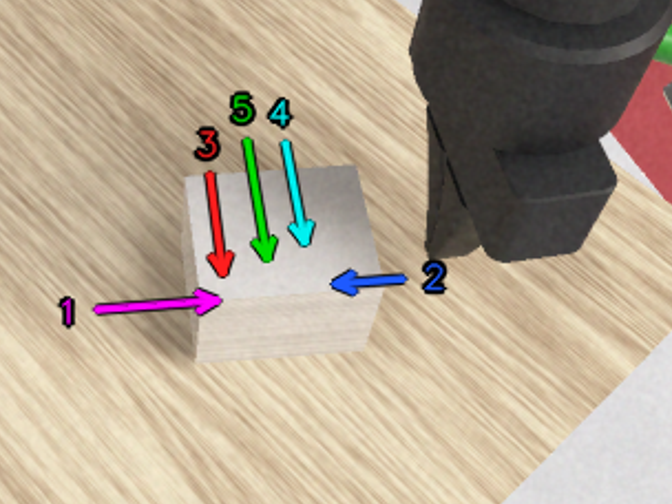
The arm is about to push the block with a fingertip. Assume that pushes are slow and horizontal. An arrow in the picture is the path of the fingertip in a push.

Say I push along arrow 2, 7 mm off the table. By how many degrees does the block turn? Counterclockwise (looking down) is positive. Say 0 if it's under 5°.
0
